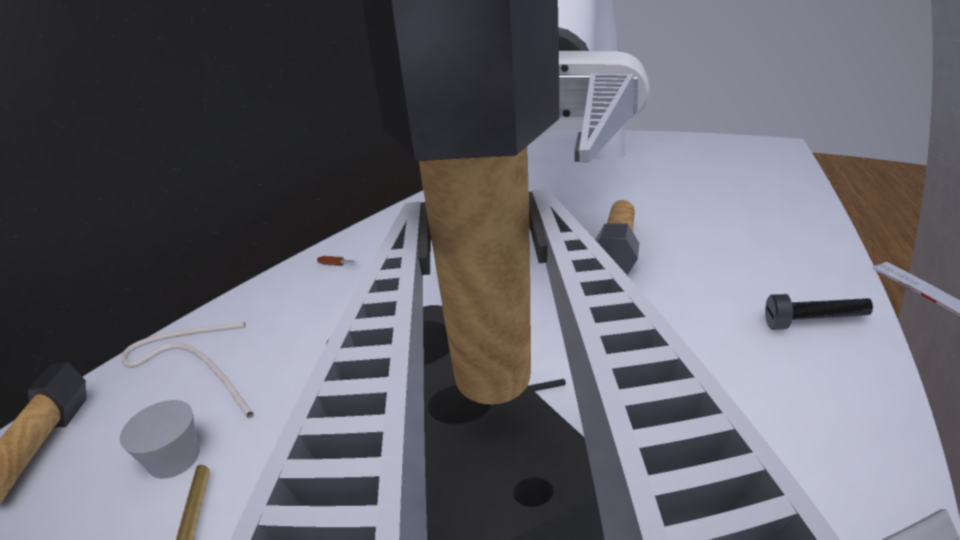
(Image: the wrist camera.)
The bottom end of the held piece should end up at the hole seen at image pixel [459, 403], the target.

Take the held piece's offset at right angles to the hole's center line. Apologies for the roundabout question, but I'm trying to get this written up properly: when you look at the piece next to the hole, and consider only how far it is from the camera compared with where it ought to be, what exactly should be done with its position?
Move it farther from the camera
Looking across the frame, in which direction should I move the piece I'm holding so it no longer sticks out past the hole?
To the left.
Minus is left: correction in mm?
-13.0 mm
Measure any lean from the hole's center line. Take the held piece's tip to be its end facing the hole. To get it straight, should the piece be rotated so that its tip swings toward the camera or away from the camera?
Toward the camera
